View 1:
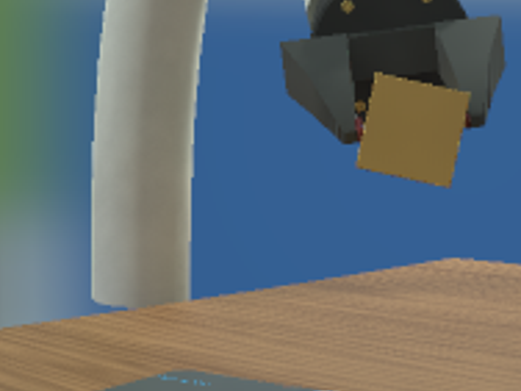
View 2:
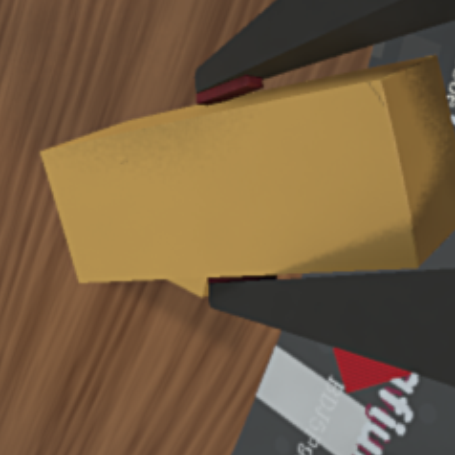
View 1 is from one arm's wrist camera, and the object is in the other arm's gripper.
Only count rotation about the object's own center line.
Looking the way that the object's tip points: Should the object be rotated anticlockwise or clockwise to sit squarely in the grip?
clockwise
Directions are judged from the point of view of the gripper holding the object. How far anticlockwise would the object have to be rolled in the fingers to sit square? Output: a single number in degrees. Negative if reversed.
-20
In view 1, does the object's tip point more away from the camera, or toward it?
toward
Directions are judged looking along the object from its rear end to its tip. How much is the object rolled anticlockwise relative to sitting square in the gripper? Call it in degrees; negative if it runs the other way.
20
